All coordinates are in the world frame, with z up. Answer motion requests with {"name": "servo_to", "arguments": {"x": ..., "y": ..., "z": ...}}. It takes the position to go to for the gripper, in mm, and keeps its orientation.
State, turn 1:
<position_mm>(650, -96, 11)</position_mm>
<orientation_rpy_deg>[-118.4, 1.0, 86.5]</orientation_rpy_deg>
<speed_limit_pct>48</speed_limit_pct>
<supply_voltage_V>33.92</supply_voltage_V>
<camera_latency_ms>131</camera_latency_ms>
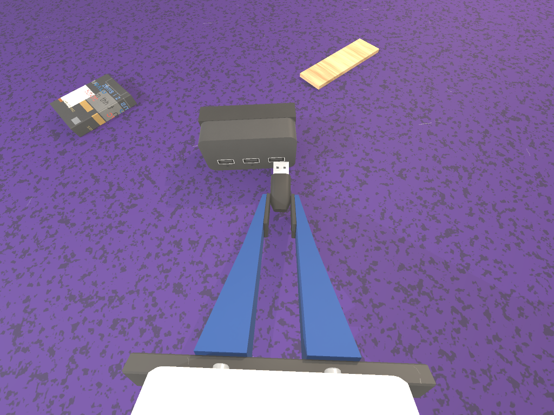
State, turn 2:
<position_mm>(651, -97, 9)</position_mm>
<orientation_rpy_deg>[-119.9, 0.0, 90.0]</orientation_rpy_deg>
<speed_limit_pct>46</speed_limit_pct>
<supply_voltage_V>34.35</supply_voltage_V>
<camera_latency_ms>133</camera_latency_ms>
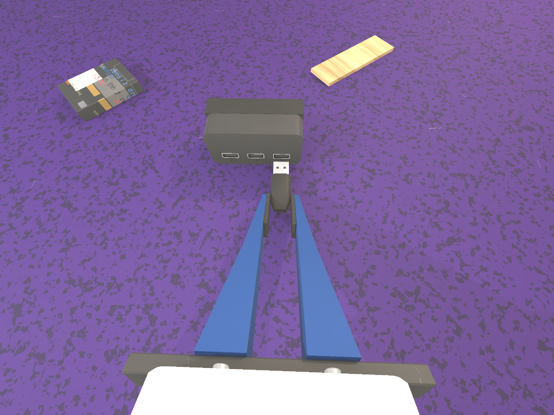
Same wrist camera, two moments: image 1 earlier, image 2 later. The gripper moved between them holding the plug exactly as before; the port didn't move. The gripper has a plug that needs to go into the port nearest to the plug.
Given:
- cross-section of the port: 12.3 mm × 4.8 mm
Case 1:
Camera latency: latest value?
133 ms
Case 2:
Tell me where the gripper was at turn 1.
(650, -96, 11)
